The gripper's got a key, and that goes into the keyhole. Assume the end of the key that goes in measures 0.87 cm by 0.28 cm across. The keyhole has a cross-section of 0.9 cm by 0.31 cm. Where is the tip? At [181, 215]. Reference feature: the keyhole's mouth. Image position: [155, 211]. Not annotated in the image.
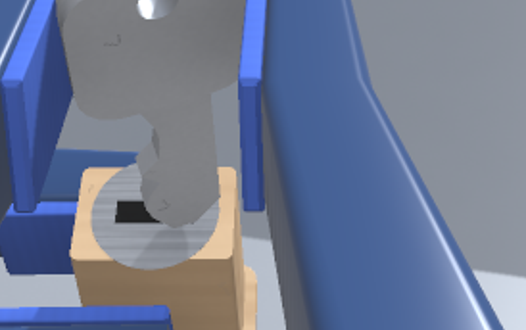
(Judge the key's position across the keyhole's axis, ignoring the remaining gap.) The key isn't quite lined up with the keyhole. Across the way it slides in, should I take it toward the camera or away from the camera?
away
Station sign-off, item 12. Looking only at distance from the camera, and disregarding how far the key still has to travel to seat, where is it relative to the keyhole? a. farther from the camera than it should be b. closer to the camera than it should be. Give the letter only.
b
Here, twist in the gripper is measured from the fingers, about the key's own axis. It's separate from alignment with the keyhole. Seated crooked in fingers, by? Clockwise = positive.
-20°
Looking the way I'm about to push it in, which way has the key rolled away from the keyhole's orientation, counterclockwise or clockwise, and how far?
Counterclockwise, 20°.
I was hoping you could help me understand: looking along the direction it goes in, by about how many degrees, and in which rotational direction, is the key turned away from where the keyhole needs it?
20° counterclockwise
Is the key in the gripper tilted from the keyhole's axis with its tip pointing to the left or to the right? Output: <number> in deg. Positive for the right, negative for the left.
0
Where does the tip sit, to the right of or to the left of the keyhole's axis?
Right
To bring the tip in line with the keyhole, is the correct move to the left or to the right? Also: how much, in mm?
2.9 mm left
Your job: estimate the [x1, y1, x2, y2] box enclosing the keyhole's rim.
[114, 200, 195, 223]
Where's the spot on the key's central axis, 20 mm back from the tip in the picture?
[166, 100]
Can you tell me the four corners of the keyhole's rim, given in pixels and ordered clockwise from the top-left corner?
[117, 200], [195, 200], [193, 223], [114, 223]
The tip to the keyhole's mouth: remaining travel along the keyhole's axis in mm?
1.0 mm
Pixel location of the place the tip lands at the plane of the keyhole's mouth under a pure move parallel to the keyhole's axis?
[182, 220]
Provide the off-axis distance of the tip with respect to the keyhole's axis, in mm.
3.4
